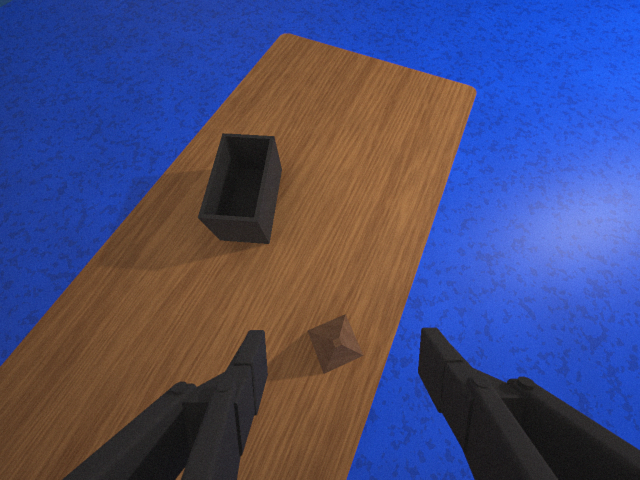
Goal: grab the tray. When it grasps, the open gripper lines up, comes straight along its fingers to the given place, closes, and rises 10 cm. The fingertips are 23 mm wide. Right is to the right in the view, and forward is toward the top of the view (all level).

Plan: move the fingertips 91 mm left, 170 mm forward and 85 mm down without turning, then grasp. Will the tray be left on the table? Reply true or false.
false
